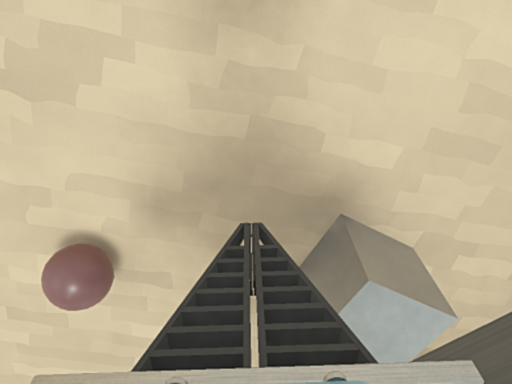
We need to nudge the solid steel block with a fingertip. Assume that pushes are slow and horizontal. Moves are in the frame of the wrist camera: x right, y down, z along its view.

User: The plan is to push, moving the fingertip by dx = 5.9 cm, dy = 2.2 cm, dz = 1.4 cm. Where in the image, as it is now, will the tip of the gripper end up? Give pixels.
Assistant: (384, 274)

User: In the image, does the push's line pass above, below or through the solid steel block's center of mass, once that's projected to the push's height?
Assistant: Above it

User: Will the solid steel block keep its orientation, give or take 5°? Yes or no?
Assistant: No

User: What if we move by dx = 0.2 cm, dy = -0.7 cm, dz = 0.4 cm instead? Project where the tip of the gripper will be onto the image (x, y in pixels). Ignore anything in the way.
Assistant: (257, 210)

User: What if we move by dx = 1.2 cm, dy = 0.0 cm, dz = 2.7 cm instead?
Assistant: (277, 223)
